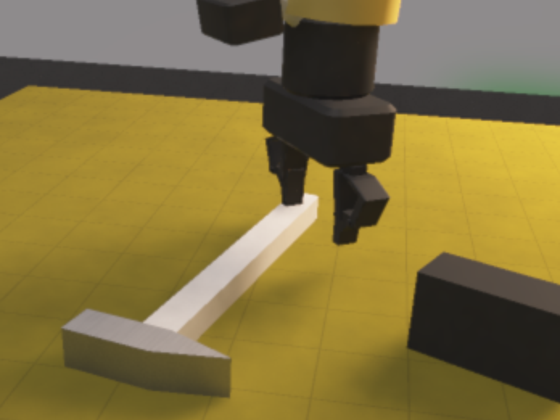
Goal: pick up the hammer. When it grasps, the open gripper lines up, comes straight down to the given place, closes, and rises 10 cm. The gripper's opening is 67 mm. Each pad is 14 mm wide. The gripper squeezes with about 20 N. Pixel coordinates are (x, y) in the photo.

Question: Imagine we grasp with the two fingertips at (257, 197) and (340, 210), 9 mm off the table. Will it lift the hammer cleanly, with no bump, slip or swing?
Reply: No
